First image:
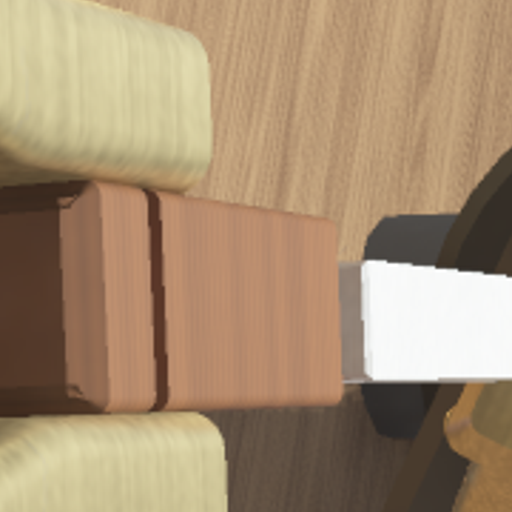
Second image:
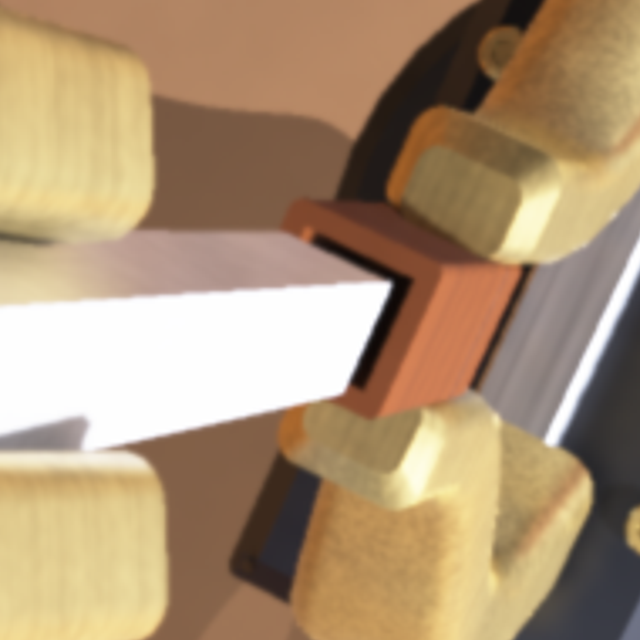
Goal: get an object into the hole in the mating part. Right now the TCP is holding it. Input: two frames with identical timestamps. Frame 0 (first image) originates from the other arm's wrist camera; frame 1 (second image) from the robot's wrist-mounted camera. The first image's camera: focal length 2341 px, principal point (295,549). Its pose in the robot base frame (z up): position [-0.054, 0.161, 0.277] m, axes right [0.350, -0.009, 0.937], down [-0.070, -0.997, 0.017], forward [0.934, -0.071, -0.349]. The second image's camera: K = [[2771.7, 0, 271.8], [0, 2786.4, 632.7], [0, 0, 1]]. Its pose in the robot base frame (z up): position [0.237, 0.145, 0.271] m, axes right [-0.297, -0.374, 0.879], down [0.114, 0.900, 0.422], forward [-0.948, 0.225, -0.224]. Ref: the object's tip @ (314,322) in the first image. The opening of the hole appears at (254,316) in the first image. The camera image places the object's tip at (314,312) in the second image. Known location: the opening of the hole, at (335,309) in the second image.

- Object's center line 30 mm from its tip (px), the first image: (476,330)
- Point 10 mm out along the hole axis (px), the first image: (320,319)
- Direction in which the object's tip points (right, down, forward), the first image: [-0.39, 0.07, -0.92]
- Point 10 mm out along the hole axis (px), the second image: (295,313)
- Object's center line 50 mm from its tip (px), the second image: (29,341)
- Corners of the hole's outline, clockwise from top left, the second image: (306,226), (415,279), (364,391), (256,339)
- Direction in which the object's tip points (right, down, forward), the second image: [0.25, -0.13, 0.96]
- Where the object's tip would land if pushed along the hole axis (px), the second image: (344,309)
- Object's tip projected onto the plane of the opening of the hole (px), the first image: (262,319)

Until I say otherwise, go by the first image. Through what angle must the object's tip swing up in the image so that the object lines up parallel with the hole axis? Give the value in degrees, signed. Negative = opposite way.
0

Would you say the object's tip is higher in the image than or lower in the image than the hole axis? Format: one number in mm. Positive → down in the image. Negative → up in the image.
+0.2

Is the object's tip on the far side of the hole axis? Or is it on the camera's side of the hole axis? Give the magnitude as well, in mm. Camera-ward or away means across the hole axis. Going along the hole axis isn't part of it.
Camera's side, 0.6 mm

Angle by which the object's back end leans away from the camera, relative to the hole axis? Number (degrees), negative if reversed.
0

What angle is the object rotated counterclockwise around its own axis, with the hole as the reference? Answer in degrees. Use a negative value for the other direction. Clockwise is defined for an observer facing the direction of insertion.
0
